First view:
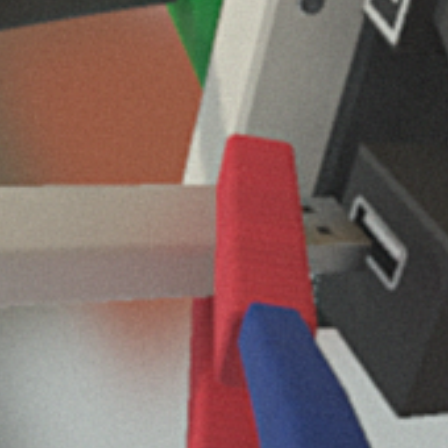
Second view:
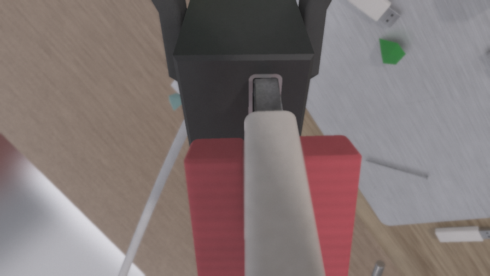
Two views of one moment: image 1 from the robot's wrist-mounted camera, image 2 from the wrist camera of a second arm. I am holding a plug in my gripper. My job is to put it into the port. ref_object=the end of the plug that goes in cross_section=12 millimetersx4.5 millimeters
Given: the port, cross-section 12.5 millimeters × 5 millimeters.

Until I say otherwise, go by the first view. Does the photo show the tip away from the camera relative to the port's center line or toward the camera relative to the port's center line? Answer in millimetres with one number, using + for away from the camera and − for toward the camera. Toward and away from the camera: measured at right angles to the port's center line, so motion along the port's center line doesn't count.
1.7
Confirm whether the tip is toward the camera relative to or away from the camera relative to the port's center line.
Away
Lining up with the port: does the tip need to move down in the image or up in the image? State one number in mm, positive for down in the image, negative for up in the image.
1.2
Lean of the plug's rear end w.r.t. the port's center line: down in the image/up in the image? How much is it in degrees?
Down, 0.3 degrees
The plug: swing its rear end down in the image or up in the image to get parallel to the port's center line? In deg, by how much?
Up, 0.3 degrees
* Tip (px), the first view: [348, 233]
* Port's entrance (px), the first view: [375, 241]
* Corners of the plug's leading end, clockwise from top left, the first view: [333, 196], [374, 243], [365, 272], [325, 224]
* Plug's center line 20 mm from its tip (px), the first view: [212, 237]
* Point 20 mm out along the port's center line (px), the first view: [239, 245]
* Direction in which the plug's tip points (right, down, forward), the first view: [0.93, -0.01, 0.37]
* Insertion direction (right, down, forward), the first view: [0.93, 0.00, 0.38]
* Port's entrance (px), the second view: [264, 103]
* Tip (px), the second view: [265, 103]
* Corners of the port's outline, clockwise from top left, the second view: [252, 77], [278, 77], [274, 125], [252, 125]
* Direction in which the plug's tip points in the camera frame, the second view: [0.00, -0.69, 0.72]
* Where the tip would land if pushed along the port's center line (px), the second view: [264, 94]
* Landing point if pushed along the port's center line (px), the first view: [367, 232]
